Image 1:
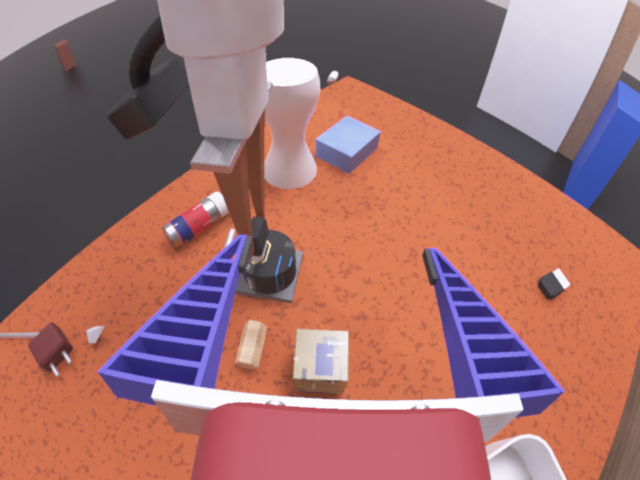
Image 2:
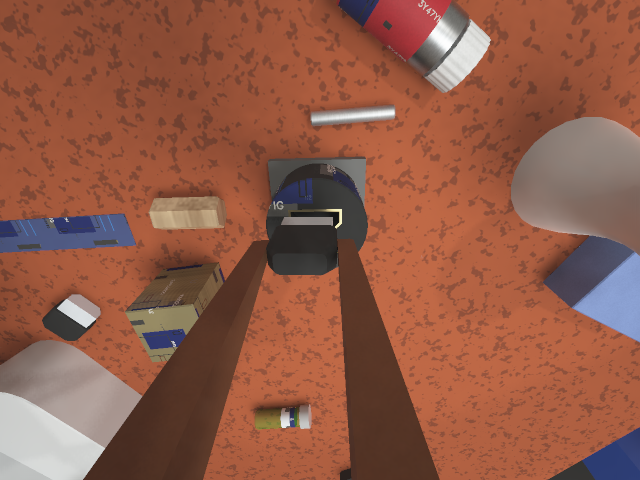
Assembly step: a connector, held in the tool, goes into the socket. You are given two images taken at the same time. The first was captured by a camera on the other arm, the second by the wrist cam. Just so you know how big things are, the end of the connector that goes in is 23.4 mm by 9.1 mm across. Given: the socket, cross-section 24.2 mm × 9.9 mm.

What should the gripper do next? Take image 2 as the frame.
Swing the connector's rear end 3° to the right, pivoting on its leading end. Move the connector 3 mm to the right. Then slide it straight in.

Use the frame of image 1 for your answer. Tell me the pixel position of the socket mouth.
(261, 251)

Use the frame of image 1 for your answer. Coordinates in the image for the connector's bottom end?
(260, 251)

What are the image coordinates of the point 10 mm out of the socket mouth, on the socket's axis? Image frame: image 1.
(260, 245)

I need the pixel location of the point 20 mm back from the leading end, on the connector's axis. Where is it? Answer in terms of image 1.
(257, 238)

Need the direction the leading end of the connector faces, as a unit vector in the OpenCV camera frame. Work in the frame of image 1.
[-0.02, 0.55, 0.83]

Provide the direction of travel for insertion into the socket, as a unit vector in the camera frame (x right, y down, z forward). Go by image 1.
[-0.03, 0.59, 0.81]

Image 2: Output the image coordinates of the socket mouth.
(315, 220)

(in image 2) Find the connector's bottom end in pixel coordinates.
(309, 225)

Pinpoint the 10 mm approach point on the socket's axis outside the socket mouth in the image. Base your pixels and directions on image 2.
(314, 229)

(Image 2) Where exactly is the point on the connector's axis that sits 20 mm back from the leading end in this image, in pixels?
(304, 244)

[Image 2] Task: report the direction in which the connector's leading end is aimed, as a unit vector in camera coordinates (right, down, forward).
[0.06, -0.44, 0.89]

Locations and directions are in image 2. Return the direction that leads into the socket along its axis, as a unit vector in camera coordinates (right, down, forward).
[0.02, -0.45, 0.89]

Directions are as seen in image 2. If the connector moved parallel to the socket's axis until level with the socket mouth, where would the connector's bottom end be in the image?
(309, 221)

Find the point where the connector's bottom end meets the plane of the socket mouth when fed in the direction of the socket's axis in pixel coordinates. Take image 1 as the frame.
(261, 254)

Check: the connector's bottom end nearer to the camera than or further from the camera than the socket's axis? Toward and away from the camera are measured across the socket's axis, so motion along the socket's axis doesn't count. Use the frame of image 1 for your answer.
Nearer

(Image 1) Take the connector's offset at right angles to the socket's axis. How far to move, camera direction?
3 mm away from the camera.
